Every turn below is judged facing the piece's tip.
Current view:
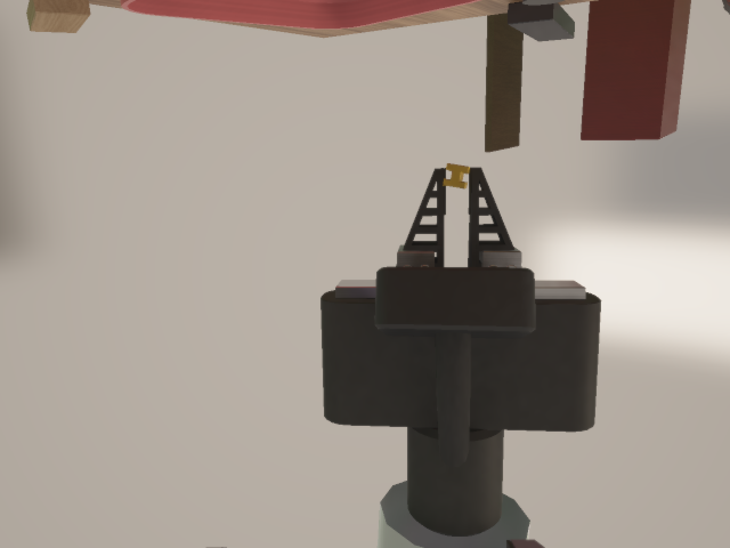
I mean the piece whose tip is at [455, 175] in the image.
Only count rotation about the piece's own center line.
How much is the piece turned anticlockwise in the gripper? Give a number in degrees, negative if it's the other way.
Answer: -10
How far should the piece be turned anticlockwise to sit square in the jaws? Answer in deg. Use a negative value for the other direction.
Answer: 10
